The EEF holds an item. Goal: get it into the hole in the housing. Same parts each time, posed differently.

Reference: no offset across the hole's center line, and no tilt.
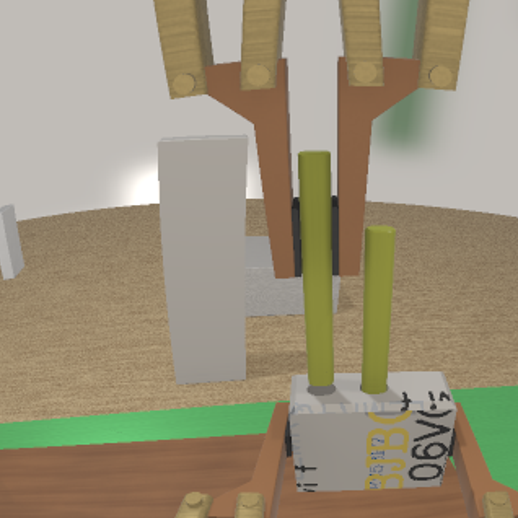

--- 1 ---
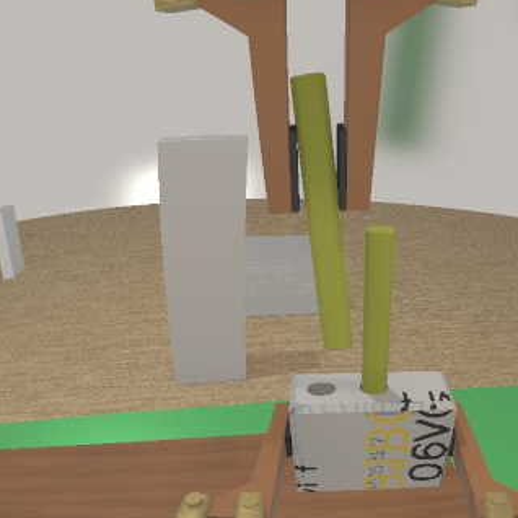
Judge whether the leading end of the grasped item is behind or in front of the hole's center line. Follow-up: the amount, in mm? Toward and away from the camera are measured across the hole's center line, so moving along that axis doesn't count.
10.7 mm in front
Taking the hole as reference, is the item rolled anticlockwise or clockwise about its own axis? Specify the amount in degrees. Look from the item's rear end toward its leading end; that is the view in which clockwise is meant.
4 degrees clockwise
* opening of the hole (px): (321, 388)

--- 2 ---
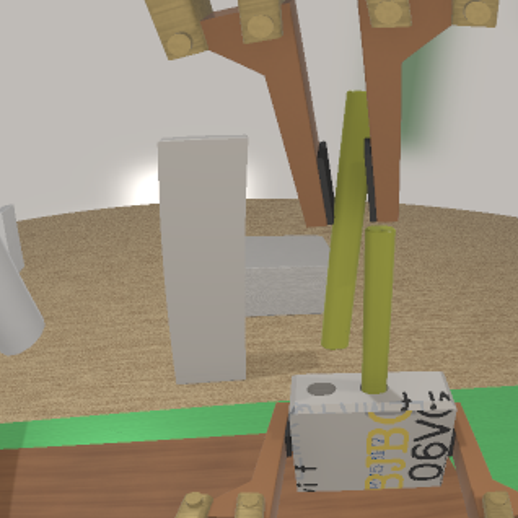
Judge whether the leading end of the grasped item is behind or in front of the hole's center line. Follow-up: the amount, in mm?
4.5 mm in front
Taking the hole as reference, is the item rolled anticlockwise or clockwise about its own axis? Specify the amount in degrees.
19 degrees anticlockwise
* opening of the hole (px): (321, 388)

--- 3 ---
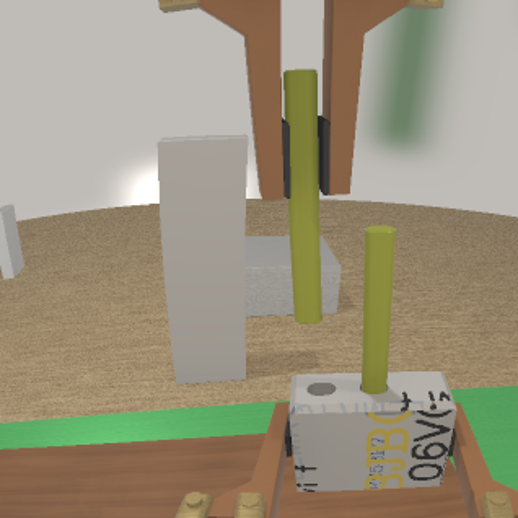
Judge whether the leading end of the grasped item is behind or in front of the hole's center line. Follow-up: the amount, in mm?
1.5 mm behind
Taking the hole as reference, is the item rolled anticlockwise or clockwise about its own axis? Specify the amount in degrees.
8 degrees clockwise
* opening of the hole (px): (321, 388)

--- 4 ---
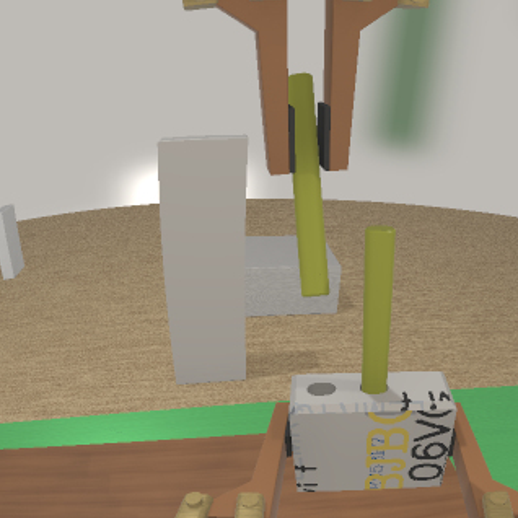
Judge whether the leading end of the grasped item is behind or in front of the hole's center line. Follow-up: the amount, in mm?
2.4 mm behind
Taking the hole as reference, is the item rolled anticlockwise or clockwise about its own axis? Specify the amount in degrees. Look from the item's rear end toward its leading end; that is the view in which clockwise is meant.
4 degrees clockwise
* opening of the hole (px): (321, 388)

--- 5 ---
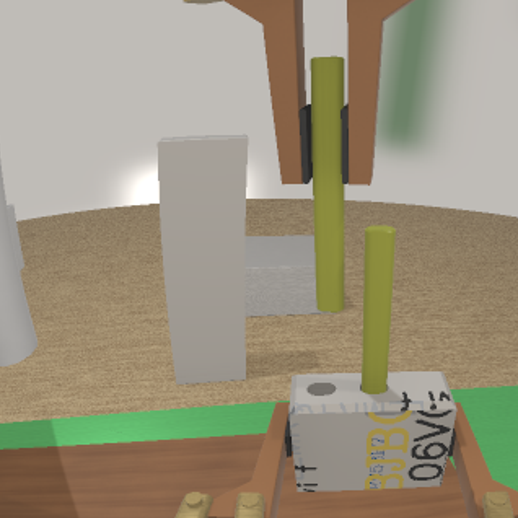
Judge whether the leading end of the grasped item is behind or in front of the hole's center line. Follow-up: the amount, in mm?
2.5 mm behind
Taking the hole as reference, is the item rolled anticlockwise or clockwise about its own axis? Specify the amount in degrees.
9 degrees clockwise
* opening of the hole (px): (321, 388)

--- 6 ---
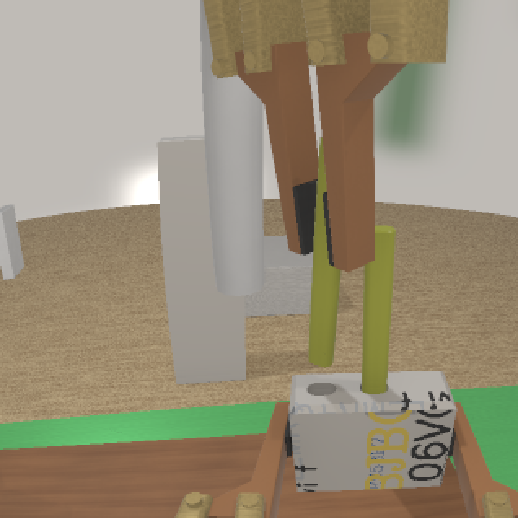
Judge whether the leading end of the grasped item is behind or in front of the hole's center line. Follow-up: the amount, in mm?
4.4 mm behind
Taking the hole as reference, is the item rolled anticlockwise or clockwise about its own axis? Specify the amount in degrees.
23 degrees clockwise
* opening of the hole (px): (321, 388)

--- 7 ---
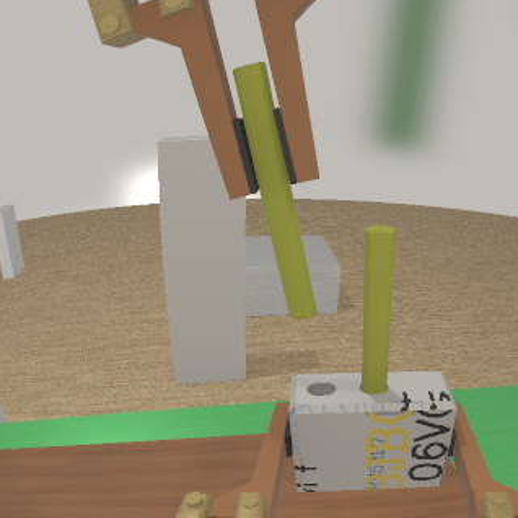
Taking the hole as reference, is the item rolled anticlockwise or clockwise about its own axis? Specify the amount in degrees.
18 degrees clockwise
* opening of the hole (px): (321, 388)
